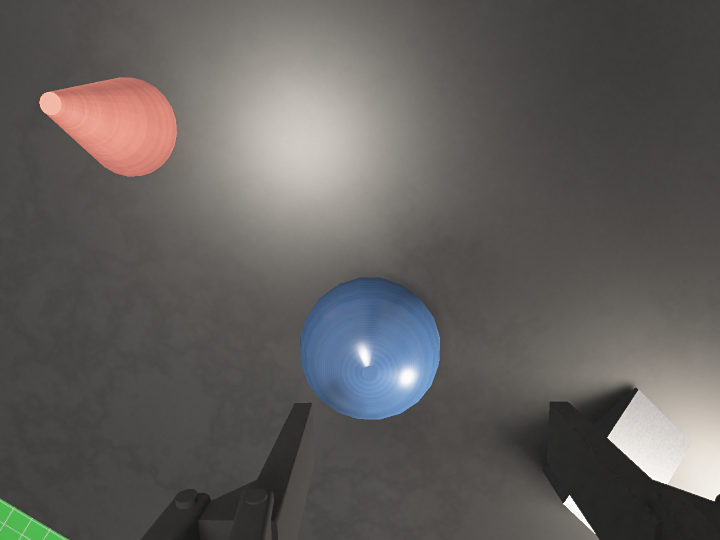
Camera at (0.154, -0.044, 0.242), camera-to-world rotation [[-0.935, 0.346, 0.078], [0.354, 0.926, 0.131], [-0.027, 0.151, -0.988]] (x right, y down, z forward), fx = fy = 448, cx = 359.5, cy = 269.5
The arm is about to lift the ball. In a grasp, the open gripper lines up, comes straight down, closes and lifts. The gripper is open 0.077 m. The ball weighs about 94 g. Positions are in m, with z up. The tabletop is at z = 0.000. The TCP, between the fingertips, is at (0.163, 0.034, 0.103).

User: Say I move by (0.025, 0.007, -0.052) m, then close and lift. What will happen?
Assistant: It slips out of the fingers as they lift.

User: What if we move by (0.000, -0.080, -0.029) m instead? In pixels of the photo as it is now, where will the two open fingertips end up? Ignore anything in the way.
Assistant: (244, 204) and (452, 200)

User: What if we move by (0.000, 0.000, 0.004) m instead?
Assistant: (311, 439) and (552, 438)

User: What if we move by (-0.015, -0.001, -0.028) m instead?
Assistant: (357, 381) and (556, 380)

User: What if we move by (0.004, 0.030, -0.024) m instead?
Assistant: (339, 471) and (536, 471)

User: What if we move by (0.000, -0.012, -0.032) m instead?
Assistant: (312, 365) and (507, 364)

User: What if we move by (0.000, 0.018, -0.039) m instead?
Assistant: (340, 422) and (524, 422)

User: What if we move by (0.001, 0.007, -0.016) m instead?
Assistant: (322, 428) and (532, 428)
